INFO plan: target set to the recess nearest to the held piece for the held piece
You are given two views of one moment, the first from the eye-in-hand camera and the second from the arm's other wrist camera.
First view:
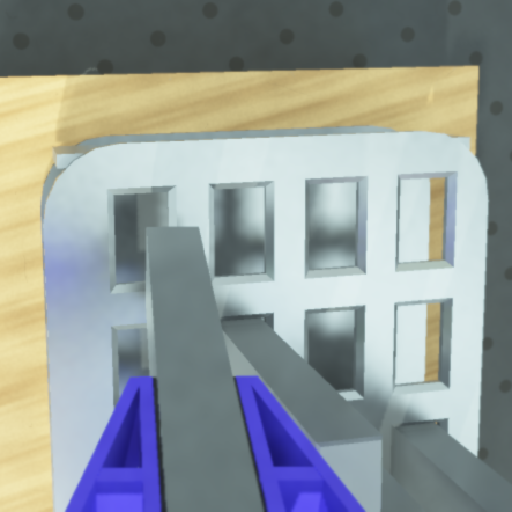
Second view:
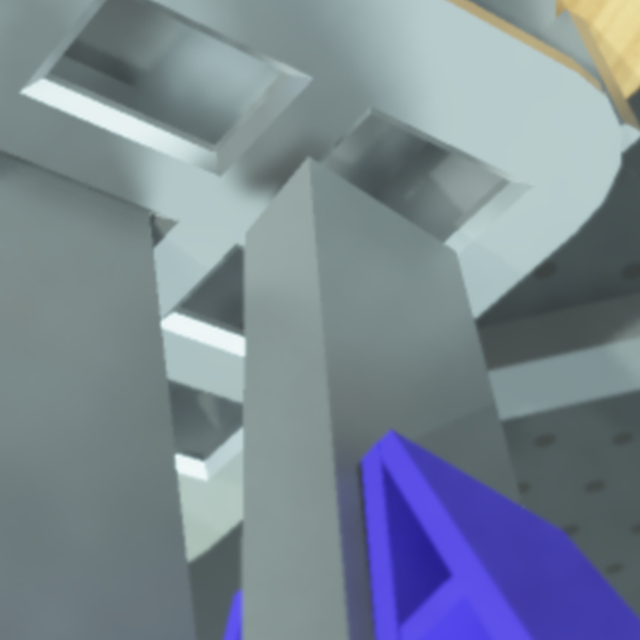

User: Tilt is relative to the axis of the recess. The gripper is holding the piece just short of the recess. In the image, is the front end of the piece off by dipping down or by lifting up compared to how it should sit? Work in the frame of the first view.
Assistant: up
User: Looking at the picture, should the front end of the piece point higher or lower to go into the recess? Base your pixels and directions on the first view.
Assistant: lower
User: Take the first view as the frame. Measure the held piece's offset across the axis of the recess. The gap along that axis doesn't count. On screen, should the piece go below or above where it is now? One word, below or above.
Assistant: above
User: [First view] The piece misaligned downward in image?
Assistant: Yes
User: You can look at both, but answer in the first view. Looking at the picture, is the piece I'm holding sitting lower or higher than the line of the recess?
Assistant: lower
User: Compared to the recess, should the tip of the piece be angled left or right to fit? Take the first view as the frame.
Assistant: Left.
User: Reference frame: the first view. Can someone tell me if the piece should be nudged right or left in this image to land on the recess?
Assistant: It should be nudged left.
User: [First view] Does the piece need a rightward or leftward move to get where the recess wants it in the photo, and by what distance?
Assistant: Leftward, 5.3 mm
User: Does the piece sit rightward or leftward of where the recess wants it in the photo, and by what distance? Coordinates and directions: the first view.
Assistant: Rightward, 5.3 mm
